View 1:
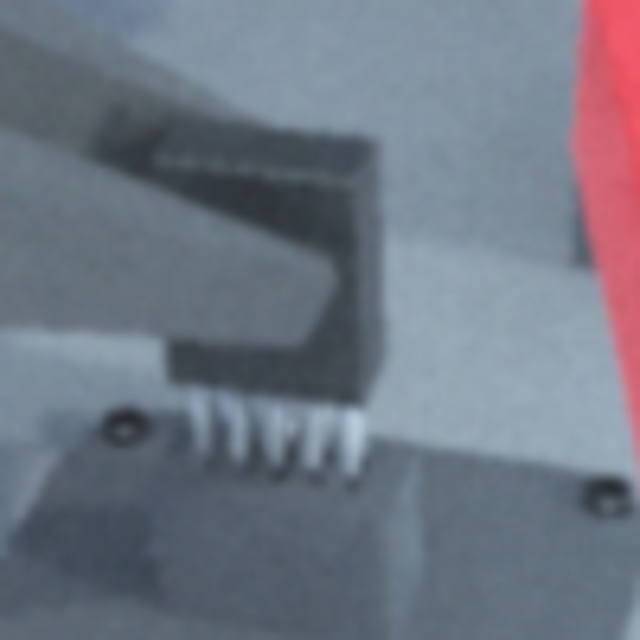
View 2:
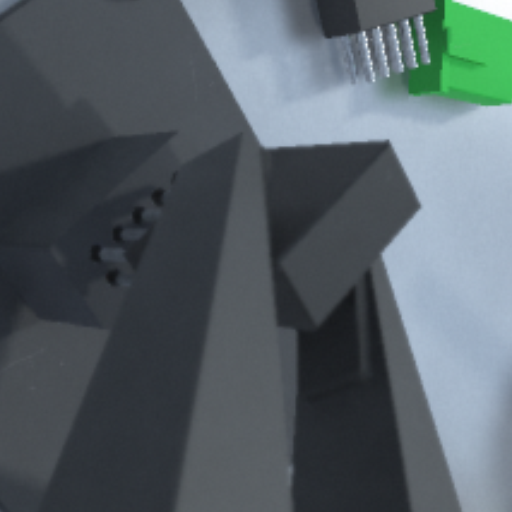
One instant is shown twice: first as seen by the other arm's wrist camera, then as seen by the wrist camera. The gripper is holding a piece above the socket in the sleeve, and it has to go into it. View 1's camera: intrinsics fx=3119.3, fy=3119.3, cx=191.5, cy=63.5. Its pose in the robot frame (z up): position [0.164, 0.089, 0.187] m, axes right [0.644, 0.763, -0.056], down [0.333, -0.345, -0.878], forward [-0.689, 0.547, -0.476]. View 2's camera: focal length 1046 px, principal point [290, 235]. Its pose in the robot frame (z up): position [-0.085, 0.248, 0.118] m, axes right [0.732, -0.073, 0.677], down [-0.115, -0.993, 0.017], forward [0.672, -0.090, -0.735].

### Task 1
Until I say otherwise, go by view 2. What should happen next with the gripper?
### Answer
It's lined up and straight, so guide it straight in.
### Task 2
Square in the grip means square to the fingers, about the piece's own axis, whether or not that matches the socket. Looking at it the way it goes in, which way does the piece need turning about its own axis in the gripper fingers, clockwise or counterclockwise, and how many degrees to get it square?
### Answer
25° counterclockwise
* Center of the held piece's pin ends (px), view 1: [280, 447]
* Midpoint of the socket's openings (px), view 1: [283, 463]
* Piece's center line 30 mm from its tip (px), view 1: [265, 165]
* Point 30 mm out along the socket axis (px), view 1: [268, 183]
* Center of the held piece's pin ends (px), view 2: [154, 228]
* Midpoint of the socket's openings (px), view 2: [147, 227]
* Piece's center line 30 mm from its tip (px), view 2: [341, 232]
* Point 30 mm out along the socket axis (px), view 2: [329, 231]
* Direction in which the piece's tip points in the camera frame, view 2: [-0.68, -0.02, 0.74]
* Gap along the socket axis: 0.002 m
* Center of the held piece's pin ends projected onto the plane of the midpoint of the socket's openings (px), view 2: [145, 228]
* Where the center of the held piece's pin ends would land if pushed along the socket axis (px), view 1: [281, 462]
